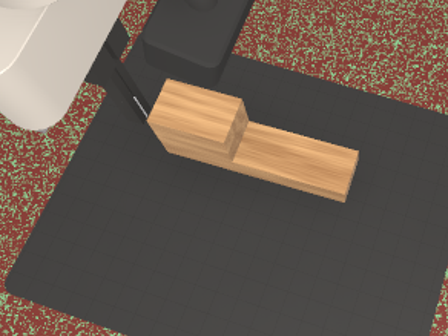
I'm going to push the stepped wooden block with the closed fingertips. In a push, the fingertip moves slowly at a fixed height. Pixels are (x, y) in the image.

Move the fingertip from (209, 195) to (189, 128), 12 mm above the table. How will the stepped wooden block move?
It slides, and turns clockwise by about 20° (seen from above).
